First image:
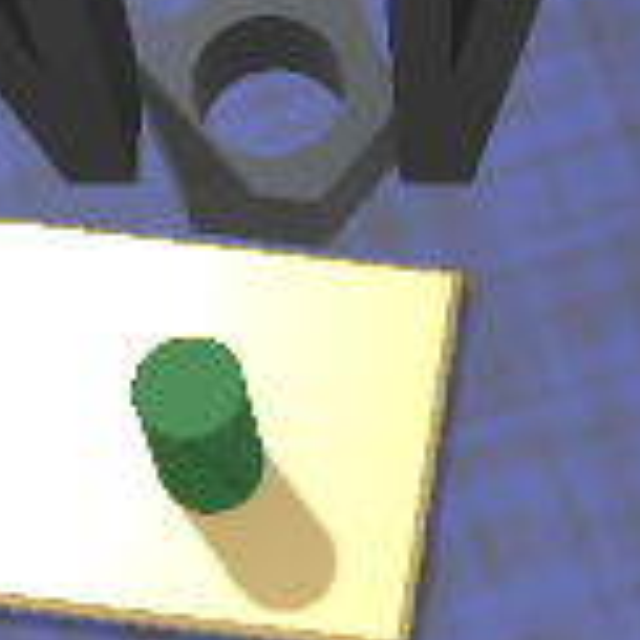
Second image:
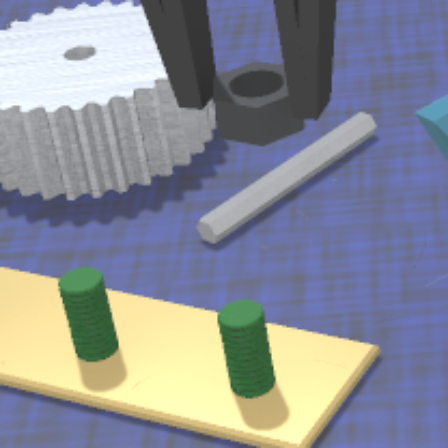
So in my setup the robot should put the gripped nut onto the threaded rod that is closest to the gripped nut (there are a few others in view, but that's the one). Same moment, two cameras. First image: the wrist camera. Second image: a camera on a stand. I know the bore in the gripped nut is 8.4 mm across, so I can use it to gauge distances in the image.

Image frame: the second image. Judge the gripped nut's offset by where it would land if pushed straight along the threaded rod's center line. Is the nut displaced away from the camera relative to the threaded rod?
No
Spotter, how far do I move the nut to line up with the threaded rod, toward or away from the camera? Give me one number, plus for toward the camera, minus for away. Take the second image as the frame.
-3.4 mm
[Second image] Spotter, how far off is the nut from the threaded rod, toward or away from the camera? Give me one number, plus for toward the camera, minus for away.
+3.4 mm
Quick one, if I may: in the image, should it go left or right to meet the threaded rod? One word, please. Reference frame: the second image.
left
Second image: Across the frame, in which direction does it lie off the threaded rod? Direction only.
right
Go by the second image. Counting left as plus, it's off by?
-8.4 mm
